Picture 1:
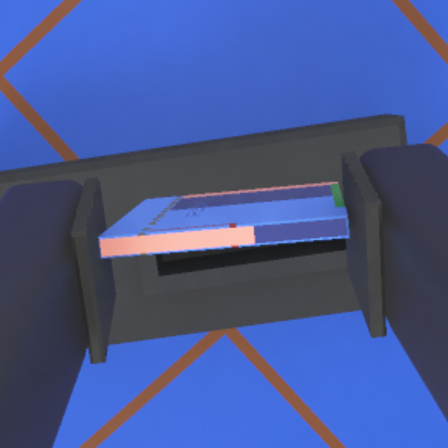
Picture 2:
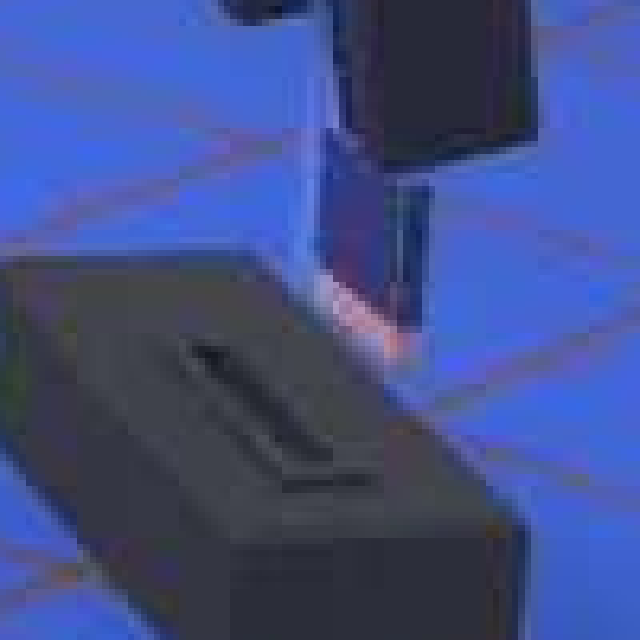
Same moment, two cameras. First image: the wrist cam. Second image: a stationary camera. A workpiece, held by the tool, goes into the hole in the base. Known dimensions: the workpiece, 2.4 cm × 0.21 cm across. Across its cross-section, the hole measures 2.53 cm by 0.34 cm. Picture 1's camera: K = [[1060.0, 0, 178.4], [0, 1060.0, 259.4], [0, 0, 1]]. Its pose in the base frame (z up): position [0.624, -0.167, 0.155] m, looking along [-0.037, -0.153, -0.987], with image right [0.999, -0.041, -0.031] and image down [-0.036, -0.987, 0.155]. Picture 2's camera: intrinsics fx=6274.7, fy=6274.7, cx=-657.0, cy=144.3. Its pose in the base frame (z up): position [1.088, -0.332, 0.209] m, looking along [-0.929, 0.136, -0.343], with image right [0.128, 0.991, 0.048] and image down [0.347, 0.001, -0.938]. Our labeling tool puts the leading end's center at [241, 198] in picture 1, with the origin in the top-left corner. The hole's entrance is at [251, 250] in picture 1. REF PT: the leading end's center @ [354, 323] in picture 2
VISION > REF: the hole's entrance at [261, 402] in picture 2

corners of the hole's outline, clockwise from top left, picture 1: [154, 251], [345, 224], [348, 249], [158, 276]
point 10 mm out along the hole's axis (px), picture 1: [254, 262]
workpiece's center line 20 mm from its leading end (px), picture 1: [230, 220]
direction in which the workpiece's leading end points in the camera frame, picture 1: [0.12, -0.17, 0.98]
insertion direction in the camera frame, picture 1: [0.03, -0.15, 0.99]
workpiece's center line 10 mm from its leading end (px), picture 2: [362, 205]
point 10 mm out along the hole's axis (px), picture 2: [273, 289]
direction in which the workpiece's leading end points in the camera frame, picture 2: [-0.02, 0.96, 0.26]
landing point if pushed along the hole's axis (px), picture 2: [346, 396]
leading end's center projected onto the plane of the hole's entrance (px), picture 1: [240, 193]
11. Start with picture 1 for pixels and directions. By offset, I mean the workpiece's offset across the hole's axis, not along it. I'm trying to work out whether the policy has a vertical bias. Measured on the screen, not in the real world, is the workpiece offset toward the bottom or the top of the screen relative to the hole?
Top
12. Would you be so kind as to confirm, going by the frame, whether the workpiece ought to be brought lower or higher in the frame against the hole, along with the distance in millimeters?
Lower, 7.5 mm
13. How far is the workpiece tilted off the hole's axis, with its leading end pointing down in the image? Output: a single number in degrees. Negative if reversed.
-1
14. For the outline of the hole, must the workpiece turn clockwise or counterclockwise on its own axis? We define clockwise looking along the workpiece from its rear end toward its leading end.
counterclockwise
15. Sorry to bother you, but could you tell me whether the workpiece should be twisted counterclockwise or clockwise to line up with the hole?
Counterclockwise
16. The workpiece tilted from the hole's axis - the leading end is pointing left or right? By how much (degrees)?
5° right
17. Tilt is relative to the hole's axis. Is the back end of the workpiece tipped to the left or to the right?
left
